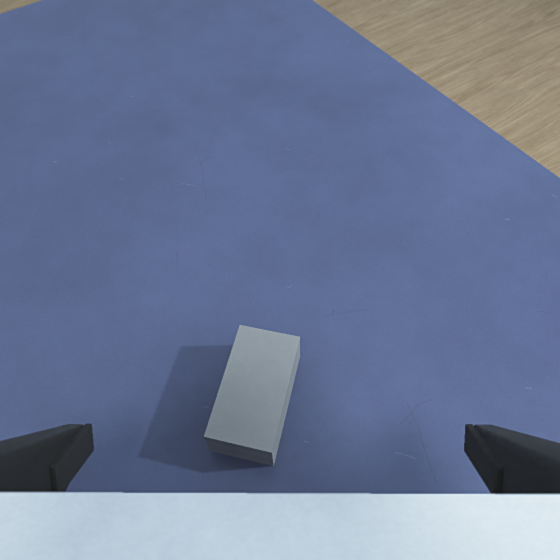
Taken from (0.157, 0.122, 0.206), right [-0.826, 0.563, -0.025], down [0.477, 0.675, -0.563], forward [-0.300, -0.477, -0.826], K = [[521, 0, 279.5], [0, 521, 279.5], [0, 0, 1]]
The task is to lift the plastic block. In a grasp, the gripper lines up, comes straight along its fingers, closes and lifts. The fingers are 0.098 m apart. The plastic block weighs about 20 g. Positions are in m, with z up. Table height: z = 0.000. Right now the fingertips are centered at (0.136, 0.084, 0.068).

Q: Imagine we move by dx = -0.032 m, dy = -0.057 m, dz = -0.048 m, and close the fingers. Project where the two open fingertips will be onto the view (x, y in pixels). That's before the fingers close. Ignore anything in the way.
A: (147, 316) and (385, 315)

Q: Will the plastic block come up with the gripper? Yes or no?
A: No
